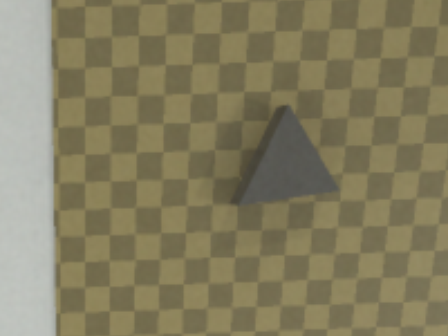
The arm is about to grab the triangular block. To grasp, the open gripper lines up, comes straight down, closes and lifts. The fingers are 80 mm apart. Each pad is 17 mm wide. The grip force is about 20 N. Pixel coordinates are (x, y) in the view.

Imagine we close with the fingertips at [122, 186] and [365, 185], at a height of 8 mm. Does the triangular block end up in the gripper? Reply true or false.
true
